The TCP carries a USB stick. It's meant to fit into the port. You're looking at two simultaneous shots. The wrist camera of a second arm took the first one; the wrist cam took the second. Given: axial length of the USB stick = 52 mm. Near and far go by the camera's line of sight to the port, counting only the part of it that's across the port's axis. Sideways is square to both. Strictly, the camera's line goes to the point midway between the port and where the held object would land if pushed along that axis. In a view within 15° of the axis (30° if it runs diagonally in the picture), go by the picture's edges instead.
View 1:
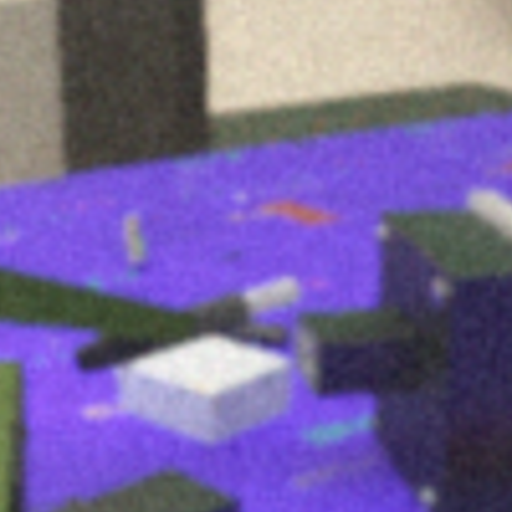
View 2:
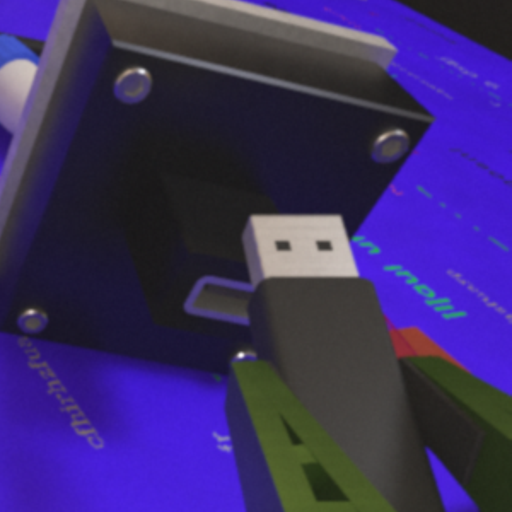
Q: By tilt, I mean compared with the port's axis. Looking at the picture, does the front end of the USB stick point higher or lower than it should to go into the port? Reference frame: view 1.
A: higher
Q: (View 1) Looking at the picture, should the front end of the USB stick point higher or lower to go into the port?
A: lower
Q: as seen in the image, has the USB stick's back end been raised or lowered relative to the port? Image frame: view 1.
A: it's been lowered.
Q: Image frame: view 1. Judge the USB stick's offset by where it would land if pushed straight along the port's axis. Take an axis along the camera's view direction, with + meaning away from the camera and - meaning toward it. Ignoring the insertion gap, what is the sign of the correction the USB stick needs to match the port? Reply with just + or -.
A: +
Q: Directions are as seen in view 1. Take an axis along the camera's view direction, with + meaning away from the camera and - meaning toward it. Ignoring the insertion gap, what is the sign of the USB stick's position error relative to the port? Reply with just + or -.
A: -
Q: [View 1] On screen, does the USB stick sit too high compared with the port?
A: Yes
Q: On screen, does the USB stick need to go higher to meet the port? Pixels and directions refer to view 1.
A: No
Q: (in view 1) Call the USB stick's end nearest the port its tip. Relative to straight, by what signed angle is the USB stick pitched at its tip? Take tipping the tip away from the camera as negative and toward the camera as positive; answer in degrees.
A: +5°
